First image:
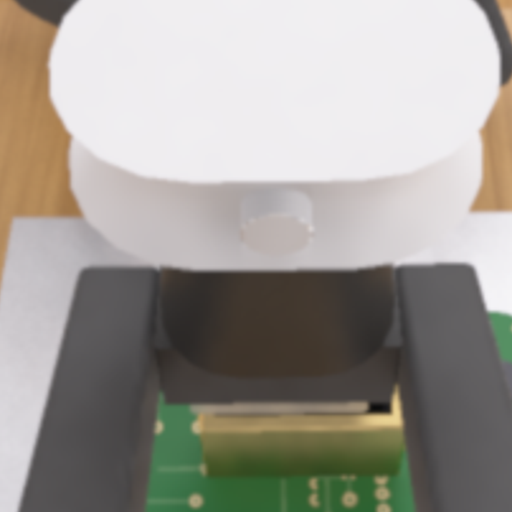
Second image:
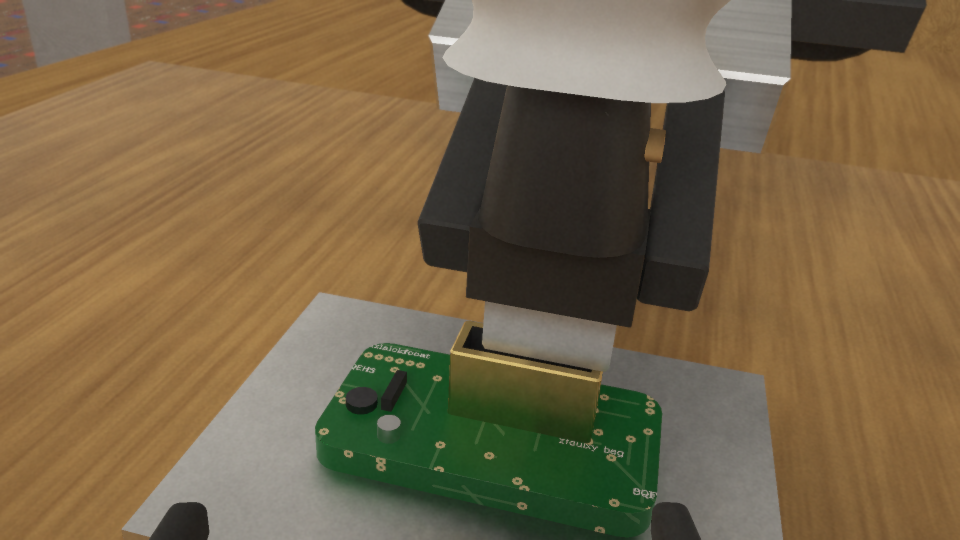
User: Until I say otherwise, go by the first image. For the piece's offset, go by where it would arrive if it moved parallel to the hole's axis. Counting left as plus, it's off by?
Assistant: 3 mm
